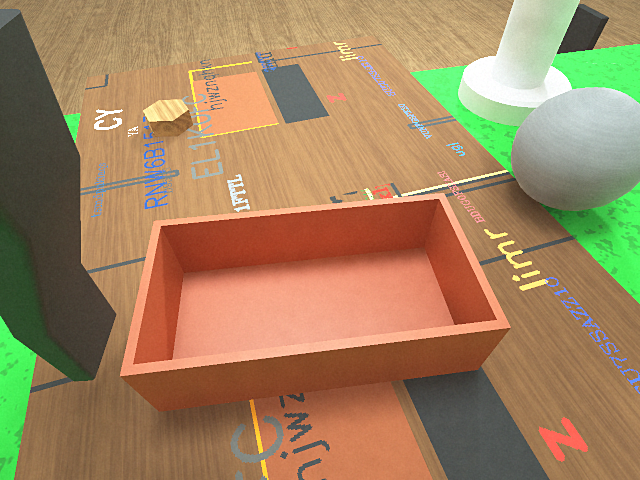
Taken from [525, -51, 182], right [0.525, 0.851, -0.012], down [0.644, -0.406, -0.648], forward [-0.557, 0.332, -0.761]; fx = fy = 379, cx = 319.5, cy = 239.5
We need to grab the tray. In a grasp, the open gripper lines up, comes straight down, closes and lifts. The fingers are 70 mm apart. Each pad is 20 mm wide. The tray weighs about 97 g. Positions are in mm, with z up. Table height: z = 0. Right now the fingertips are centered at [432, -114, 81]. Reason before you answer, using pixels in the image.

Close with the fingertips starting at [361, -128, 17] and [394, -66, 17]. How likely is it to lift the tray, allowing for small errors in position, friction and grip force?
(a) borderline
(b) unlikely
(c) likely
Open fingertips: [24, 305] and [164, 297]
Their height above the table: 17 mm
Way in: a finger hits the tray at [150, 250].
Answer: b
